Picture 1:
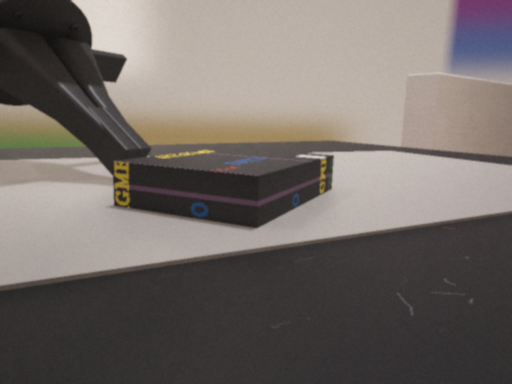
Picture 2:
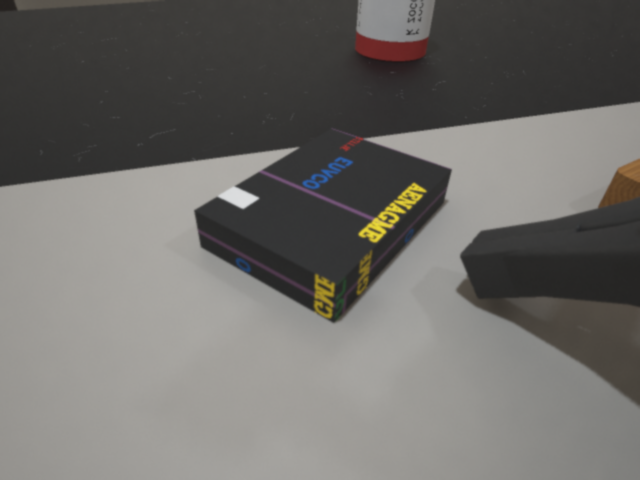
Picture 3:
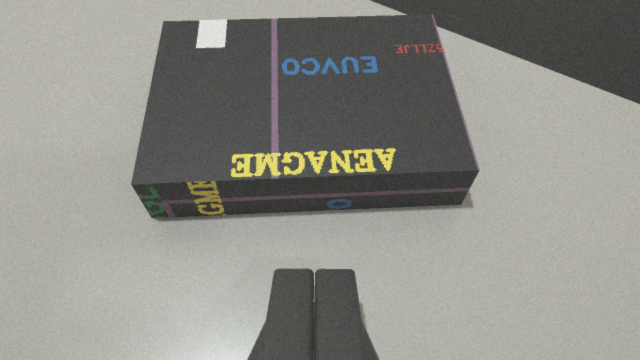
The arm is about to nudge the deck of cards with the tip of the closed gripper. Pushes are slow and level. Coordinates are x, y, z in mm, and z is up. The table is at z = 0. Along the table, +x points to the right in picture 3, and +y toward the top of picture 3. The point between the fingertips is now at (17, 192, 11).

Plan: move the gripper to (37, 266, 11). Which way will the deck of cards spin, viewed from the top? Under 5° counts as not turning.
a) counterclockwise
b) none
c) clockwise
a

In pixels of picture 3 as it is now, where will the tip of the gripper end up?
(375, 76)

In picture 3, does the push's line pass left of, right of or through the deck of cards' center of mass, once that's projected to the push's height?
Right of it
